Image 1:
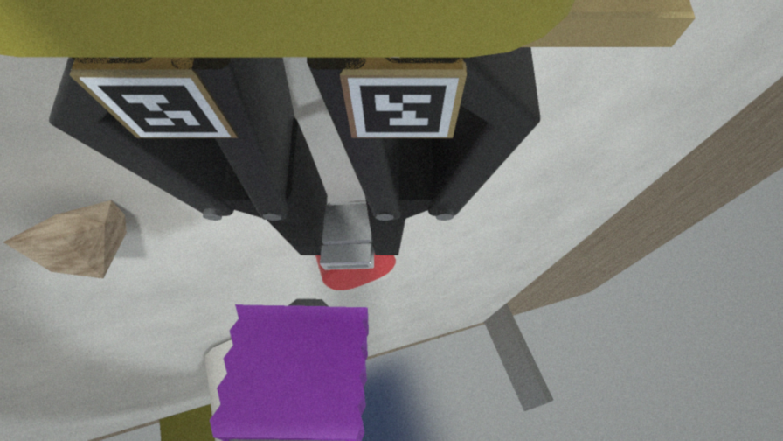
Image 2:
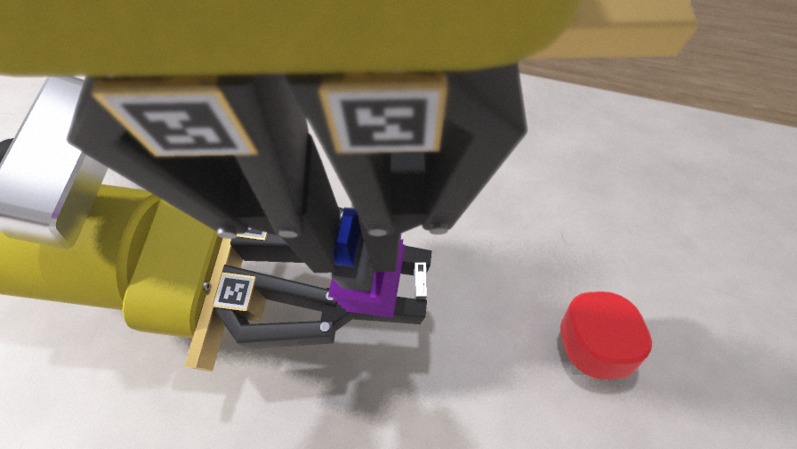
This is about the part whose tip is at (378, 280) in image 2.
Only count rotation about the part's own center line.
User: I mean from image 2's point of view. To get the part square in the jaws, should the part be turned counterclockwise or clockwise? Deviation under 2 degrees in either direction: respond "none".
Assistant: counterclockwise

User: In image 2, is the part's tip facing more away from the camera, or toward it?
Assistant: away

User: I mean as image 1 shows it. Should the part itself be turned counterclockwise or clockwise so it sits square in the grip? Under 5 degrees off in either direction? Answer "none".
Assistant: counterclockwise

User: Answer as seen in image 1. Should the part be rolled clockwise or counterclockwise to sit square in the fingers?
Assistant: counterclockwise

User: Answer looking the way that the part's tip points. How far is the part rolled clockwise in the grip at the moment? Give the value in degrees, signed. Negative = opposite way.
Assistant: +10
